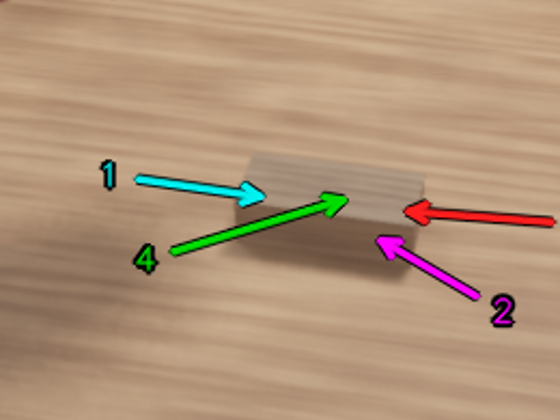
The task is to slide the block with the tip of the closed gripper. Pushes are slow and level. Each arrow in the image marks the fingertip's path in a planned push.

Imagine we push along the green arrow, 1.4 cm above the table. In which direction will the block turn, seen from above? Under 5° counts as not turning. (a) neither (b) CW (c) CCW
b
